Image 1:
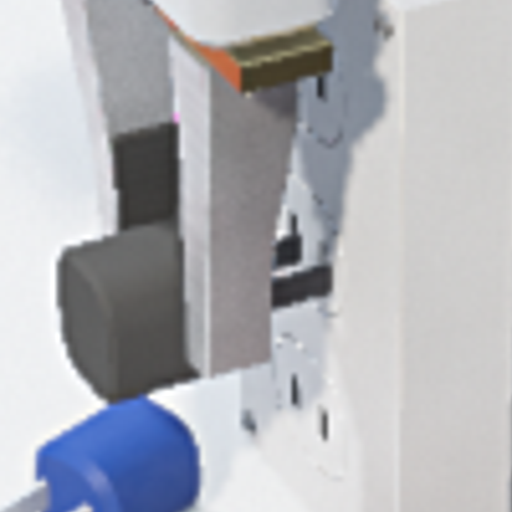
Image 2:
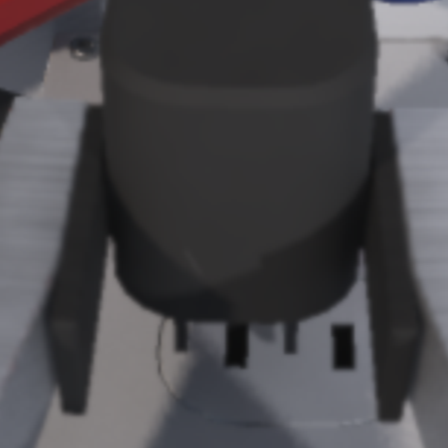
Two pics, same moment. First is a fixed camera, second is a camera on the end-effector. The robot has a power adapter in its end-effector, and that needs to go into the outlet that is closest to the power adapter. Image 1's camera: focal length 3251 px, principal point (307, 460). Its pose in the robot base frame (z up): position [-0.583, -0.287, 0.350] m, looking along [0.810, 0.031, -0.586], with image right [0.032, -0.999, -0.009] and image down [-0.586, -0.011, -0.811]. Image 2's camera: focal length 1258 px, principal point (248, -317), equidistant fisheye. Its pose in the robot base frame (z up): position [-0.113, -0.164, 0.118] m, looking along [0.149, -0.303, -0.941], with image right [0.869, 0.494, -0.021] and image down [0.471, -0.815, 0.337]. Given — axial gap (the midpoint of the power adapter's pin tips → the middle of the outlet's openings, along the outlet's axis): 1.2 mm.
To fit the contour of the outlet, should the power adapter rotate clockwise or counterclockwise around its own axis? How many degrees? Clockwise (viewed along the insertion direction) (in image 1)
clockwise, 1 degree
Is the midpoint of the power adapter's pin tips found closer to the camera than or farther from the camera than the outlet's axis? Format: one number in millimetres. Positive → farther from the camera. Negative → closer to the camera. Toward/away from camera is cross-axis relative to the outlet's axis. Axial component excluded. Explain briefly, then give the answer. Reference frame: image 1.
Image 1: tip at (317, 262), outlet at (307, 243)
Image 2: tip at (235, 336), outlet at (290, 345)
Let g be the gap along the axis, d the offset away from image 1's camera, and s the offset downward in image 1
s ≈ 3.9 mm
In image 1 it looks -0.8 mm out along the axis: 0.93 g + 0.38 d = -0.8
In image 2 it looks -6.5 mm across the axis (right is positive): 0.79 d - 0.62 s = -6.5
Solving: g = 1.3 mm, d = -5.2 mm
So: -5.2
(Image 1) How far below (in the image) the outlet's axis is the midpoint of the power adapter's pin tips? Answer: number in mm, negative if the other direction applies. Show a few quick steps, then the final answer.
Tip at (317, 262), outlet at (307, 243)
Gap along the axis ≈ 1.2 mm
Pushed straight in, it lands at (322, 260)
Its miss has a component of 20.5 px down in the image
Scale that way ≈ 5.22 px/mm
Offset = 20.5 / 5.22 = 3.9 mm
So: 3.9
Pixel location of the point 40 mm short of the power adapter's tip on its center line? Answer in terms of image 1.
(126, 315)
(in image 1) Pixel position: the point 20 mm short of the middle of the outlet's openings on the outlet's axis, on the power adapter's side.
(213, 269)
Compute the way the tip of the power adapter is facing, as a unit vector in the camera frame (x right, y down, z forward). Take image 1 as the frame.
[0.89, -0.27, 0.36]
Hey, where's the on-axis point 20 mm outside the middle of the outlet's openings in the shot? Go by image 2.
(297, 231)
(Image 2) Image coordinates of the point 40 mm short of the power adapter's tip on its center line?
(238, 80)
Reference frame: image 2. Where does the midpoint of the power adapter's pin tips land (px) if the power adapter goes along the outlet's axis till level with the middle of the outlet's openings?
(235, 343)
